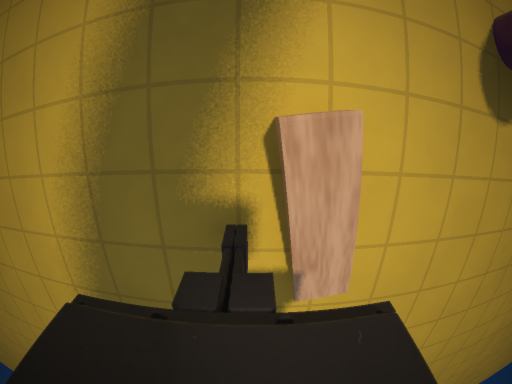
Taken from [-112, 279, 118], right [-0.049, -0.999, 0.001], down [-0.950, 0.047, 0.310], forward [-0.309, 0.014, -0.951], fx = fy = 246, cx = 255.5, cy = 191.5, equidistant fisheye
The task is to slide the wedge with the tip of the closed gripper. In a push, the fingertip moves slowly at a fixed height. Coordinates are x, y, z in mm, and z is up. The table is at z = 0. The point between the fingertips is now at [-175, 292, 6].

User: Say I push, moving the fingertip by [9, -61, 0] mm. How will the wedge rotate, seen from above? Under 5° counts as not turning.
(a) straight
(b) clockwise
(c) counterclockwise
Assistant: c

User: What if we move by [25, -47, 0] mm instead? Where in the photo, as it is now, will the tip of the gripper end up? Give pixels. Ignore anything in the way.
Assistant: [328, 193]

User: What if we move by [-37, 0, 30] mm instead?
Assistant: [240, 334]
